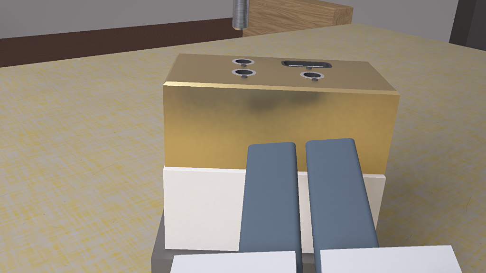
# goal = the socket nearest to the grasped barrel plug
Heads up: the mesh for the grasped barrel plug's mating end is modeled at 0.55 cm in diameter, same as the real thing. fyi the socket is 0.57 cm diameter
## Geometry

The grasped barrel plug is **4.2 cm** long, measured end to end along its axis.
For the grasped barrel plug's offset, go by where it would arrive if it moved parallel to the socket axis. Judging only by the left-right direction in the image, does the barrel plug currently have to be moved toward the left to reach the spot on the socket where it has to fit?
No
